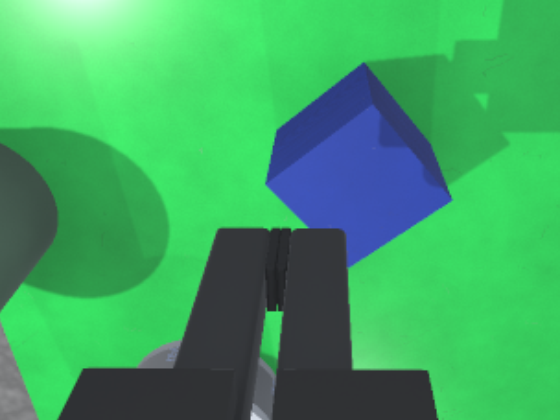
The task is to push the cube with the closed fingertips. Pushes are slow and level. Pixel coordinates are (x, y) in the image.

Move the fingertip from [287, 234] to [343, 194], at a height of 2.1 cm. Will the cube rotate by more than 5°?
Yes

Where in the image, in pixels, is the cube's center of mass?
[356, 162]

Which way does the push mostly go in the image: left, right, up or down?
right
